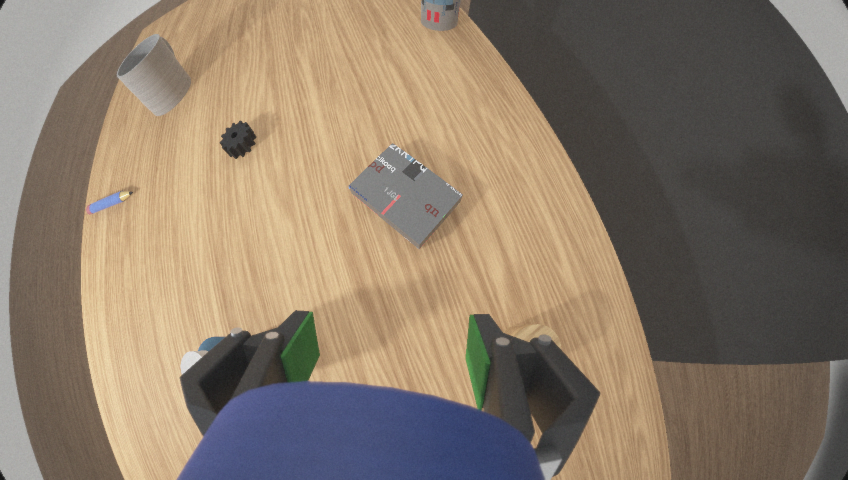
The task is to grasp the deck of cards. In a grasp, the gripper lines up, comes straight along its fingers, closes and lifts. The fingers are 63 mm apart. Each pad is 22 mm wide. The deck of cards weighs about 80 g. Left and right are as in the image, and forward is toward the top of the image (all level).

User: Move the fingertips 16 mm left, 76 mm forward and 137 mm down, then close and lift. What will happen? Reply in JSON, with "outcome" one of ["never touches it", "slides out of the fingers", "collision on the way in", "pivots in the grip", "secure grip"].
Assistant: {"outcome": "collision on the way in"}

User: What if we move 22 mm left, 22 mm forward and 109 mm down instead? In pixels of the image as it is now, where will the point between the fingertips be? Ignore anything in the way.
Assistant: (374, 301)

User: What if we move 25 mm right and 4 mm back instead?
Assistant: (452, 346)

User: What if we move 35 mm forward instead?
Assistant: (391, 255)

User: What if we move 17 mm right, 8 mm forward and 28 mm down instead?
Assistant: (429, 319)

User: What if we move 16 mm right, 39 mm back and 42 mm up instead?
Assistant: (435, 474)

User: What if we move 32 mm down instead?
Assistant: (395, 334)

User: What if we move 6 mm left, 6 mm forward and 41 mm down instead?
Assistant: (386, 322)

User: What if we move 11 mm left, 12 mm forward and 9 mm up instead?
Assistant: (361, 306)
